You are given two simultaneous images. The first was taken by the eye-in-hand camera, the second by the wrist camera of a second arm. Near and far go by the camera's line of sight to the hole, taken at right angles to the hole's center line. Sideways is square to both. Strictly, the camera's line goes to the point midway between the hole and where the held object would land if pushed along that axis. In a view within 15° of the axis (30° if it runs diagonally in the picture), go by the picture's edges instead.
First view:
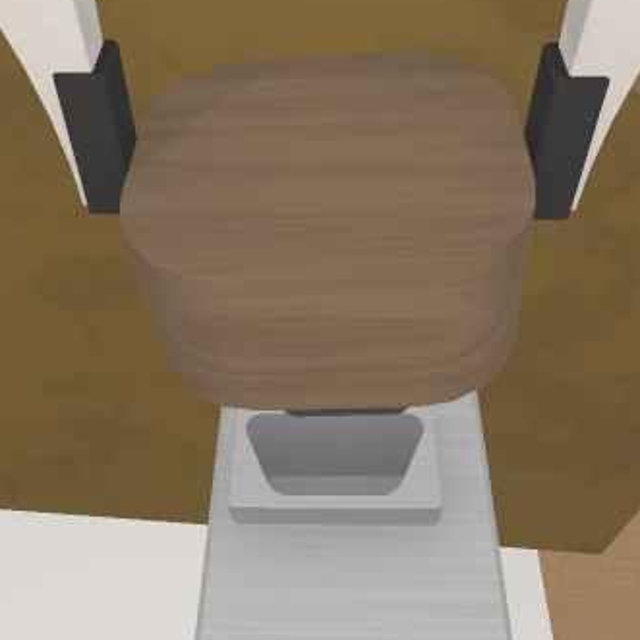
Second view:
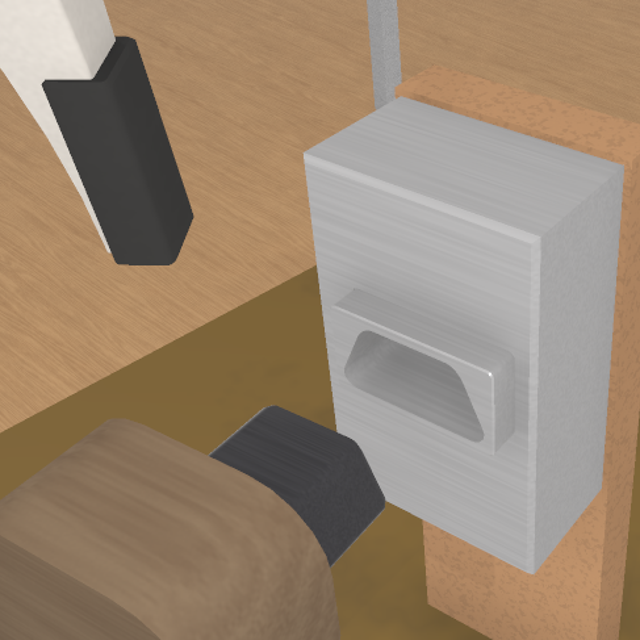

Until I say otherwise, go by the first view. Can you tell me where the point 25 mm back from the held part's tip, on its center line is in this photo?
(337, 298)
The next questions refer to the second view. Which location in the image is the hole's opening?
(410, 381)
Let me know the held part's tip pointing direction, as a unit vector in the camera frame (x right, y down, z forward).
[0.48, -0.48, 0.73]
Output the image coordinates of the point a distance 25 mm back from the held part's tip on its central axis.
(230, 529)
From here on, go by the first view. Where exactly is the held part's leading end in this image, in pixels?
(345, 382)
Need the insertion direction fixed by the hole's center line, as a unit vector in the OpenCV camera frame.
[0.05, 0.72, 0.69]
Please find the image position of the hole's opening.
(334, 452)
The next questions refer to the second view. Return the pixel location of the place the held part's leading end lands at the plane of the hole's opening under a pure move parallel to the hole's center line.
(400, 375)
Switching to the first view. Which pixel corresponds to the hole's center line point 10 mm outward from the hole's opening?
(333, 428)
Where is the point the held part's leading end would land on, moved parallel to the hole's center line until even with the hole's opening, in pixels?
(347, 454)
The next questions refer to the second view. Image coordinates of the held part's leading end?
(316, 448)
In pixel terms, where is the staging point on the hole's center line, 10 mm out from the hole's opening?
(381, 406)
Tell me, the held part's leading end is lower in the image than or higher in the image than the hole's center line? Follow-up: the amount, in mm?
2.5 mm higher
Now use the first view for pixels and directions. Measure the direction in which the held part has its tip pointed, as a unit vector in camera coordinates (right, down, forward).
[0.09, 0.72, 0.69]
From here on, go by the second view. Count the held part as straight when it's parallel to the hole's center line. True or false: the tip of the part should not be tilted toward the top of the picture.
True
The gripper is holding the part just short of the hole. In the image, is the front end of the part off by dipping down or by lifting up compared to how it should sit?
up
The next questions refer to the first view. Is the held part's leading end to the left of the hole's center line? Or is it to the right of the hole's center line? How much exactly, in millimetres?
2.7 mm right
